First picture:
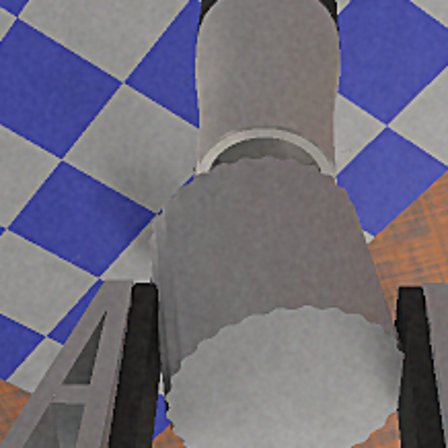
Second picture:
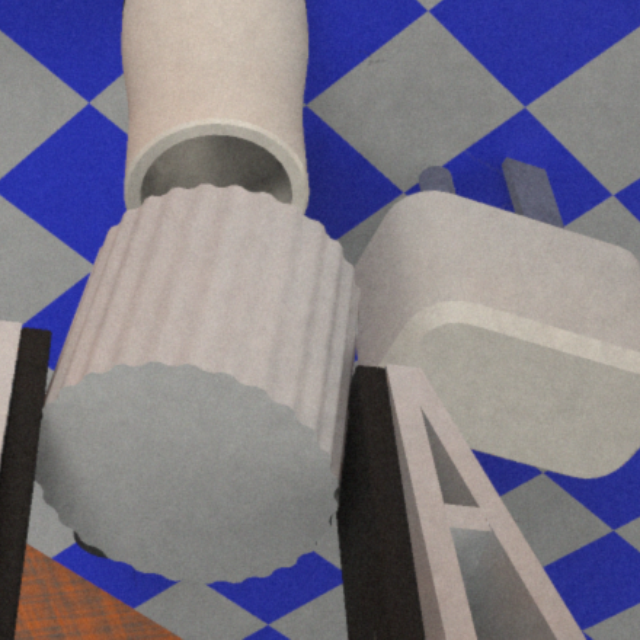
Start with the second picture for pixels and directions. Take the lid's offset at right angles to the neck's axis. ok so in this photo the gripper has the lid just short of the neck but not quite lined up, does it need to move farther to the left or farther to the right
farther to the left
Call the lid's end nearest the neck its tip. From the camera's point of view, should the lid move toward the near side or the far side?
Toward the near side.
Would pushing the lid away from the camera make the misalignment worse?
Yes
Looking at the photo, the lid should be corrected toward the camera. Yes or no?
Yes
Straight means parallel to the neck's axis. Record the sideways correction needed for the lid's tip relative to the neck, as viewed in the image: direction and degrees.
Left, 9°
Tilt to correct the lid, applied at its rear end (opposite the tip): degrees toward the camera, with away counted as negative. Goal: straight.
-3°
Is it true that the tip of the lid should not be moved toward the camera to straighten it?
No
